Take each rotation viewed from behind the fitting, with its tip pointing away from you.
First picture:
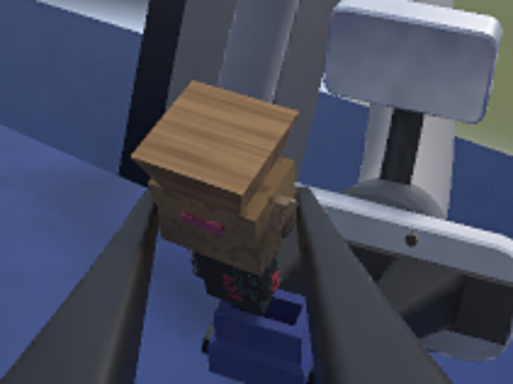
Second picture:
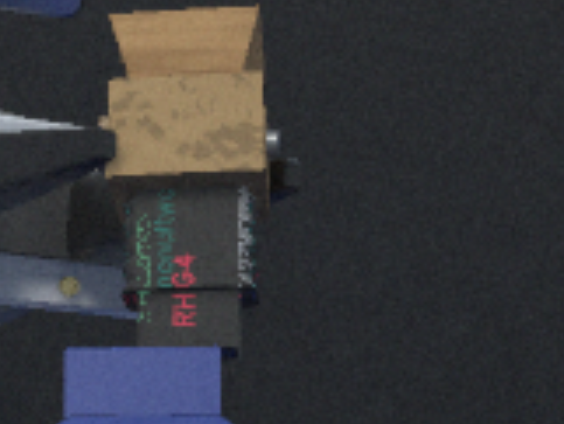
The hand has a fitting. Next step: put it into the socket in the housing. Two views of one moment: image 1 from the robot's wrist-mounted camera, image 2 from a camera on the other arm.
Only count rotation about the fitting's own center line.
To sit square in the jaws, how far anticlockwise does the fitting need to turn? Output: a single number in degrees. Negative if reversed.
29
